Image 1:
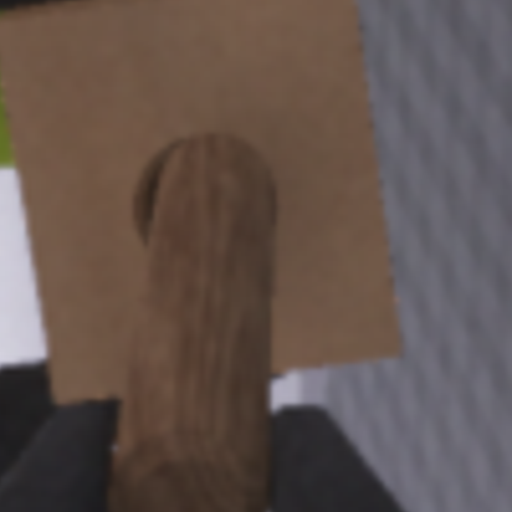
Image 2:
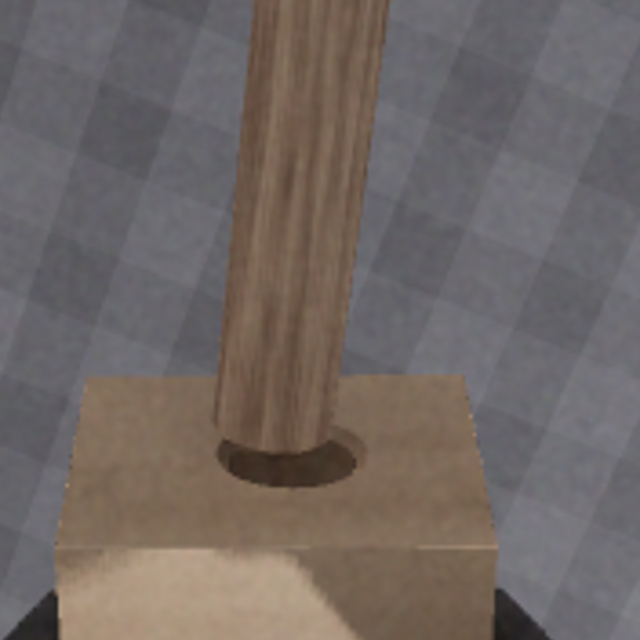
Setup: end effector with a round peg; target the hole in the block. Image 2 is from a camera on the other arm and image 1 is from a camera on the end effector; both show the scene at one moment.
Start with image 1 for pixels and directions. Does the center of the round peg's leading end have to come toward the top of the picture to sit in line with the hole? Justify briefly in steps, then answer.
Tip at (216, 185), hole at (205, 207)
Gap along the axis ≈ 0.5 mm
Pushed straight in, it lands at (216, 184)
Its miss has a component of 22.6 px toward the top of the picture
Scale that way ≈ 13.49 px/mm
Offset = 22.6 / 13.49 = 1.7 mm
Answer: no
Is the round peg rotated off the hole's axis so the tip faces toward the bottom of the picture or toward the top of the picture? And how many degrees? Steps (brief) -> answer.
Tip at (216, 185)
50 mm back along its center line: (196, 407)
If it were straight, that would be at (195, 313)
The difference has a component of 95.4 px toward the bottom of the picture
At about 17.38 px/mm, that's 95.4 / 17.38 = 5.5 mm
Its tail end leans asin(5.5 / 50) = 6° that way, so its tip points toward the top of the picture
Answer: up, 6°
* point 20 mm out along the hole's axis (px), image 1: (197, 252)
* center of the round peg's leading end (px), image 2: (270, 439)
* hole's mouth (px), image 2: (292, 452)
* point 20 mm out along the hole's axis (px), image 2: (292, 176)
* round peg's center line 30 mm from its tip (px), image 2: (320, 11)
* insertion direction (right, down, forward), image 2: [0.01, 0.84, 0.54]
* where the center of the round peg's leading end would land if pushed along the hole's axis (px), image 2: (270, 446)
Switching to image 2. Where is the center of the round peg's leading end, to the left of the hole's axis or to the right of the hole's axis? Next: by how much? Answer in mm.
left, 1.5 mm
